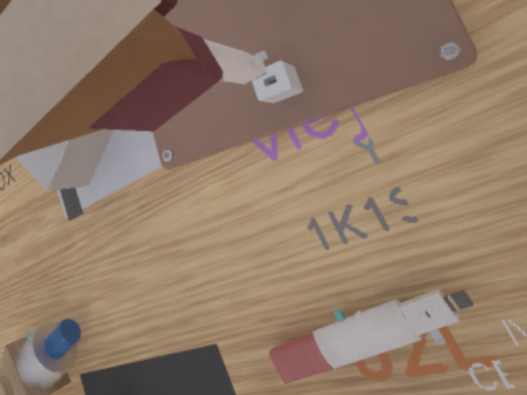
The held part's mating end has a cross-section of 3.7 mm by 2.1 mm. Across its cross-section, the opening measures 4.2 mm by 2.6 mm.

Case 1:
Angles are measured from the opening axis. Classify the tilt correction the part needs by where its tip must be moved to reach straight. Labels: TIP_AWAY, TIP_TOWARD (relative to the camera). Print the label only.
TIP_AWAY

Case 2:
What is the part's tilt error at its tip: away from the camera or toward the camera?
The tip is off by 2° toward the camera.

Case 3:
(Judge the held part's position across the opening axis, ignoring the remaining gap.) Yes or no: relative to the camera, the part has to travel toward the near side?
No

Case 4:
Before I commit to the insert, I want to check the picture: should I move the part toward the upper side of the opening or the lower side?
Move it toward the lower side in the picture.

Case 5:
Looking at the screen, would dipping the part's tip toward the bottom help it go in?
Yes
